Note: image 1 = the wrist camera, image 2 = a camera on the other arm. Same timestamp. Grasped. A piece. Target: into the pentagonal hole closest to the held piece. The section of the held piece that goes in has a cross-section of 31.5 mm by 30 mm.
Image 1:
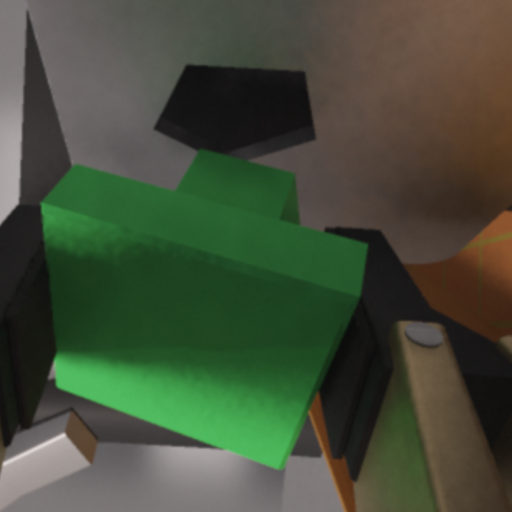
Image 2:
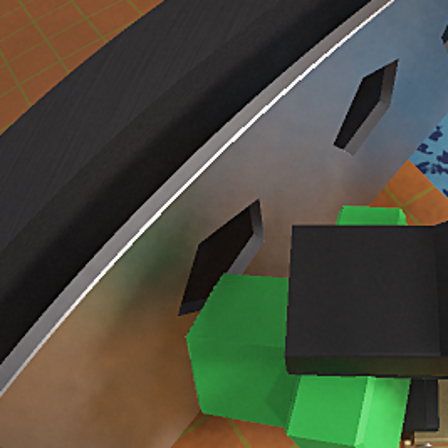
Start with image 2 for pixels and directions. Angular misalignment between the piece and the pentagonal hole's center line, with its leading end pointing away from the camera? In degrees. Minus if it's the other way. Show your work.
If it were straight, the piece would be seen about 72° from end-on
It's seen about 63° from end-on
Its back end leans 72 - 63 = 9° nearer to the camera, so its leading end points further from the camera
Final answer: 9
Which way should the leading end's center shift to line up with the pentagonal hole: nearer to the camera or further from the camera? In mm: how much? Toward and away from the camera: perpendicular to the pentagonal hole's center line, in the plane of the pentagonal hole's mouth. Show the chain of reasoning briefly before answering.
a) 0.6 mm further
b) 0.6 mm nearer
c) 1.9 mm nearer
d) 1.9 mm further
Image 2: leading end at (217, 344), pentagonal hole at (225, 261)
Image 1: leading end at (237, 209), pentagonal hole at (236, 118)
Let g be the gap along the axis, d the offset away from image 2's camera, and s the offset downward in image 2
s ≈ 16.9 mm
In image 2 it looks 9.3 mm out along the axis: 0.92 g + 0.39 d - 0.03 s = 9.3
In image 1 it looks 1.0 mm across the axis (right is positive): 0.99 d + 0.17 s = 1.0
Solving: g = 11.5 mm, d = -1.9 mm
Final answer: d
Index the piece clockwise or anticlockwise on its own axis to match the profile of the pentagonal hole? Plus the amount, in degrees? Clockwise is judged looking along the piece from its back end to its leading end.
0°
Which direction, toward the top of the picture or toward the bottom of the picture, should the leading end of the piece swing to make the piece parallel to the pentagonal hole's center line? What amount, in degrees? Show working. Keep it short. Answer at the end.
Leading end at (217, 344)
10 mm back along its center line: (257, 349)
If it were straight, that would be at (251, 369)
The difference has a component of 19.8 px toward the top of the picture
At about 4.43 px/mm, that's 19.8 / 4.43 = 4.5 mm
Its back end leans asin(4.5 / 10) = 27° that way, so its leading end points toward the bottom of the picture
Final answer: Up, 27°
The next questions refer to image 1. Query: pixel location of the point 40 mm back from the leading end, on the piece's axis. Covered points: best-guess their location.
(177, 346)
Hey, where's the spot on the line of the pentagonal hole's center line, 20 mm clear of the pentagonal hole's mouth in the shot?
(232, 207)
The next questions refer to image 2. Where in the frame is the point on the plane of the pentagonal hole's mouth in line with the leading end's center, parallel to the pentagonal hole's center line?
(181, 317)
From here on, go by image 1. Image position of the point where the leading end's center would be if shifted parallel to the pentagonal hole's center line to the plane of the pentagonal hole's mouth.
(239, 165)
